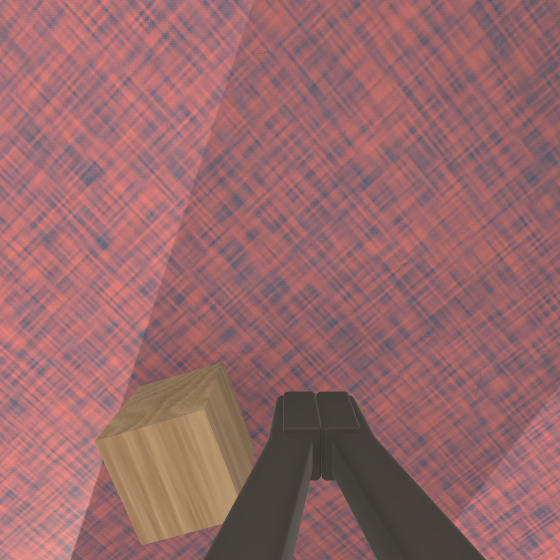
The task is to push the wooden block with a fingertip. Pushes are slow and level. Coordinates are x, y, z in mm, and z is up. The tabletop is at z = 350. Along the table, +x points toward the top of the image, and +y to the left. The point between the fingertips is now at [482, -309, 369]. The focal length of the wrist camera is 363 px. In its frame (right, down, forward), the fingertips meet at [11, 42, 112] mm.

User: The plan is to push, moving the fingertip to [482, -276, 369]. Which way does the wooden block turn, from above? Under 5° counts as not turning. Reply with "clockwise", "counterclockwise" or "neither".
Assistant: counterclockwise

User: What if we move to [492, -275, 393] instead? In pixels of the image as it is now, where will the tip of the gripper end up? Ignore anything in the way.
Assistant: [181, 429]
